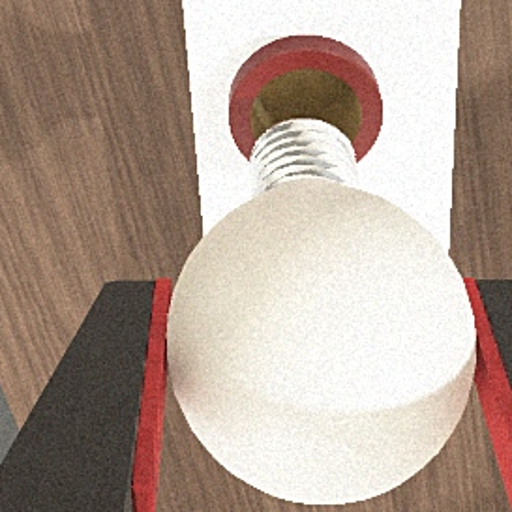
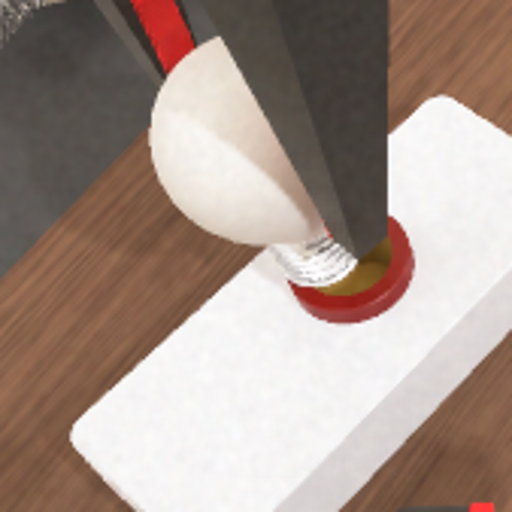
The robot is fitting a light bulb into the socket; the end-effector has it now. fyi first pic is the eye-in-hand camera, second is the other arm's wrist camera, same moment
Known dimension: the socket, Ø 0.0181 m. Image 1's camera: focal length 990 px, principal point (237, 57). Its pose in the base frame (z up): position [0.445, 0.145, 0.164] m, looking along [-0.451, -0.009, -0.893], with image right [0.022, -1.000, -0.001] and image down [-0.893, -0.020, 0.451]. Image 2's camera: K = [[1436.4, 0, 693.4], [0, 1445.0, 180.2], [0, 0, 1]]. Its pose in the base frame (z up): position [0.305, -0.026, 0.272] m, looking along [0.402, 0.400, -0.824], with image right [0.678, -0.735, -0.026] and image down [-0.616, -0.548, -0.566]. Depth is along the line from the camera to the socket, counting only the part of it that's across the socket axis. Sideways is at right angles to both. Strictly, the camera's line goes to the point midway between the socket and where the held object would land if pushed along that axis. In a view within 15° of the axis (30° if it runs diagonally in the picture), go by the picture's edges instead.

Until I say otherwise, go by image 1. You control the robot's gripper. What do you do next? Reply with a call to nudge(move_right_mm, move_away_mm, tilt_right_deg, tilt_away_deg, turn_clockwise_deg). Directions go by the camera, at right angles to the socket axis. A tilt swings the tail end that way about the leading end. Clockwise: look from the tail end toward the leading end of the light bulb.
nudge(1.5, -4.1, 0, -1, 0)

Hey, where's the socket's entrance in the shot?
(306, 118)

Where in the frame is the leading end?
(301, 160)

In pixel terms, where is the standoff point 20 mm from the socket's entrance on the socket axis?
(314, 188)

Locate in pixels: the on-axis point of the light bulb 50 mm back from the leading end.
(326, 407)

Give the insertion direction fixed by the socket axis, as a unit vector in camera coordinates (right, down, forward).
[0.00, -0.45, 0.89]

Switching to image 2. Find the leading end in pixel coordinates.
(321, 252)

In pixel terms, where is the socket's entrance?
(347, 256)

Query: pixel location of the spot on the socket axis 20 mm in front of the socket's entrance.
(323, 201)

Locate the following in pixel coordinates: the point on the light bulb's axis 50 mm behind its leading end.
(246, 98)

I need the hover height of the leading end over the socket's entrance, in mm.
6 mm

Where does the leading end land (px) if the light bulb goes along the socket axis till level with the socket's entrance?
(328, 268)

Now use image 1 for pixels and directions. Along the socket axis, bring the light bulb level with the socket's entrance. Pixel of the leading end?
(299, 140)
